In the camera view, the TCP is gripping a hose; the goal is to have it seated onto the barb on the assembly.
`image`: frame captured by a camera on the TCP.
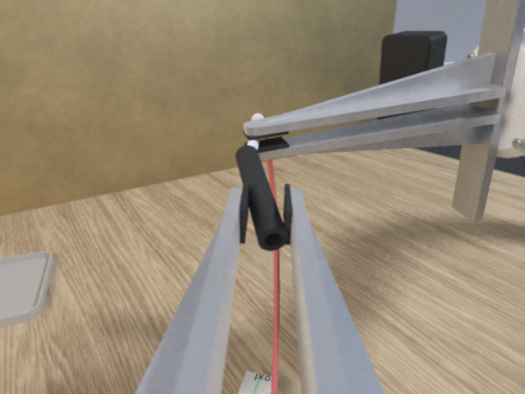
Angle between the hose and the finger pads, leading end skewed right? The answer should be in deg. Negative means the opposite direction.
-12
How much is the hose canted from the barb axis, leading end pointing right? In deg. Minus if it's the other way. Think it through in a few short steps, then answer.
Leading end at (246, 154)
30 mm back along its center line: (262, 204)
If it were straight, that would be at (238, 188)
The difference has a component of 26.3 px right
At about 3.26 px/mm, that's 26.3 / 3.26 = 8.1 mm
Its tail end leans asin(8.1 / 30) = 16° that way, so its leading end points left
Final answer: -16
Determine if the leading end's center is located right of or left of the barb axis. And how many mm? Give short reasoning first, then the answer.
Leading end at (246, 154), barb at (251, 149)
Gap along the axis ≈ 9.8 mm
Pushed straight on, it lands at (248, 146)
Its miss has a component of 4.0 px left
Scale that way ≈ 2.51 px/mm
Offset = 4.0 / 2.51 = 1.6 mm
Final answer: 1.6 mm left
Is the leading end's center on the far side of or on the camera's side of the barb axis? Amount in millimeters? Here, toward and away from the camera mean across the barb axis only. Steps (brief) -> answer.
Leading end at (246, 154), barb at (251, 149)
Gap along the axis ≈ 9.8 mm
Pushed straight on, it lands at (248, 146)
Its miss has a component of 2.6 px towards the camera
Scale that way ≈ 2.39 px/mm
Offset = 2.6 / 2.39 = 1.1 mm
Final answer: 1.1 mm to the camera's side
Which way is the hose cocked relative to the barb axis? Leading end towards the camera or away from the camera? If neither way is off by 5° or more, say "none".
towards
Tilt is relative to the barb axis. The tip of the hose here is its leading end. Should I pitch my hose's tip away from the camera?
Yes.
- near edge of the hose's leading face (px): (249, 144)
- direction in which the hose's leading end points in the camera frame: [-0.19, -0.60, 0.78]
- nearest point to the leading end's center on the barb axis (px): (250, 158)
